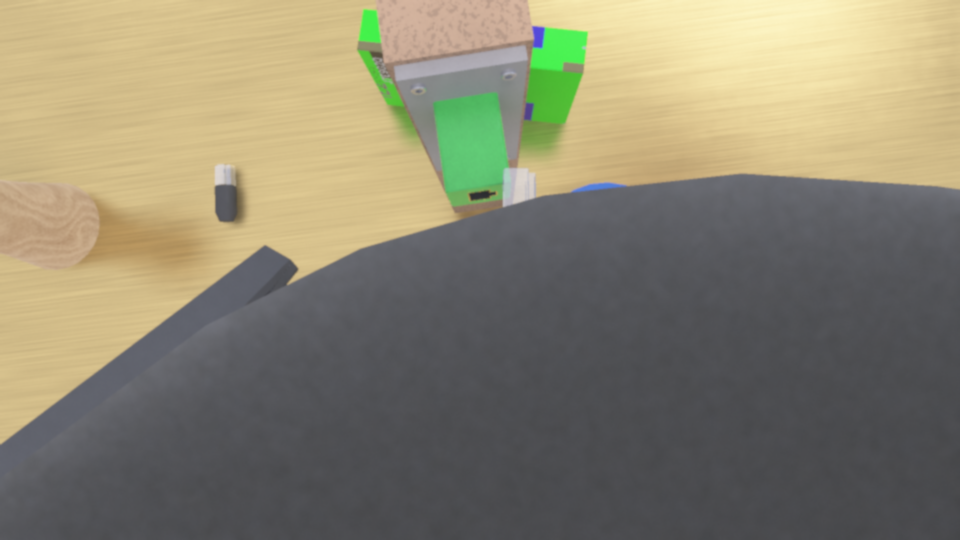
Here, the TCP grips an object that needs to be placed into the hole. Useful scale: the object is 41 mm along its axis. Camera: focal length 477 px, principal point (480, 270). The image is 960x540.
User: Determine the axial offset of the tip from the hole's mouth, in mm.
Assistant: 2.1 mm

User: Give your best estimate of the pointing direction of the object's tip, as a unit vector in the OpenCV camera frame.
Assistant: [-0.01, -0.99, 0.17]

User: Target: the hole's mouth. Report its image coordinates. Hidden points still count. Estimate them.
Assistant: (479, 195)

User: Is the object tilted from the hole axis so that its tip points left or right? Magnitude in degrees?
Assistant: right, 8°

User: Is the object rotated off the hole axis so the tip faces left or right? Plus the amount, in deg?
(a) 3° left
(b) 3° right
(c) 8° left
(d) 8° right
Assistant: d

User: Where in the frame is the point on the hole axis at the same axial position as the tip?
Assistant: (480, 201)

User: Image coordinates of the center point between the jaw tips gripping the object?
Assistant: (515, 268)

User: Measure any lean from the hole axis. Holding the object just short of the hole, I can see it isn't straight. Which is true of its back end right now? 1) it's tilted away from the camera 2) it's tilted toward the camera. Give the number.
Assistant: 2

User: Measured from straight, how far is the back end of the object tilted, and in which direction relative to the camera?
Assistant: 5°, toward the camera

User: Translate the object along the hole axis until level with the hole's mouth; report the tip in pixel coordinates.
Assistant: (513, 168)

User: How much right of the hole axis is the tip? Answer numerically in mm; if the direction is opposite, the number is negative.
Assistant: 11.6

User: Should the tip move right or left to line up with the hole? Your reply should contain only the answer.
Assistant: left

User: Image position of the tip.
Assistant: (514, 175)

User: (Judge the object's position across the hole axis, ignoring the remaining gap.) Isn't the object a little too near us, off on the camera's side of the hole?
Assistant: Yes

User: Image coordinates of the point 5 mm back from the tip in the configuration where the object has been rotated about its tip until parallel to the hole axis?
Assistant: (517, 192)

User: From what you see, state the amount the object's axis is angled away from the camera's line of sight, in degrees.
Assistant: 69°

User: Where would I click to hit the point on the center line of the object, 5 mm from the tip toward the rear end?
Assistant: (515, 192)

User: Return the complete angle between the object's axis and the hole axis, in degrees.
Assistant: 9°
